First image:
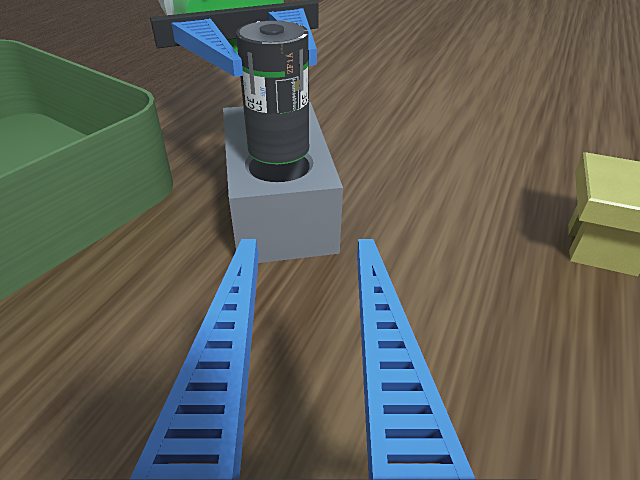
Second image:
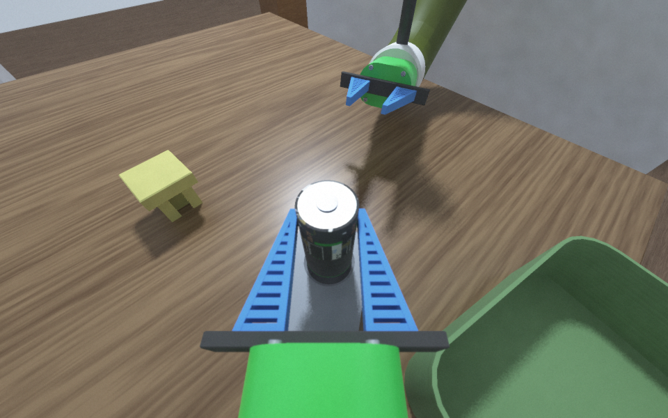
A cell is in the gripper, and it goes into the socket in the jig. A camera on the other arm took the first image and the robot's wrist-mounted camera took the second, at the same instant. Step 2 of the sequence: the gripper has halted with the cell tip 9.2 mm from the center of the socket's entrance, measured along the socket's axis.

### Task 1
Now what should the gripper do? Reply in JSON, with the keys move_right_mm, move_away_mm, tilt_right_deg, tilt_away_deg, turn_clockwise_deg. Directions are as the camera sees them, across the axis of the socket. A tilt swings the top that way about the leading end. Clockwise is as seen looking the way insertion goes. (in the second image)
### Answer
{"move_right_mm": 0.0, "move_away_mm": -0.4, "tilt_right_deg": 0, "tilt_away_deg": 0, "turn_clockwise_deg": 0}
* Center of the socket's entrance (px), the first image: [279, 162]
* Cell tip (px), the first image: [278, 148]
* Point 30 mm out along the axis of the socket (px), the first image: [276, 112]
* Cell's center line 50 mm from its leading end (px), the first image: [273, 55]
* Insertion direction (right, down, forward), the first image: [-0.01, 0.75, 0.66]
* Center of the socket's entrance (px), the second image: [329, 261]
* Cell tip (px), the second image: [329, 255]
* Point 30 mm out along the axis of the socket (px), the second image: [328, 241]
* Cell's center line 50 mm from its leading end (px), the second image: [327, 215]
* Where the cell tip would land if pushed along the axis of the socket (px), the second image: [329, 260]
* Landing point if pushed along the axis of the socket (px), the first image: [279, 163]
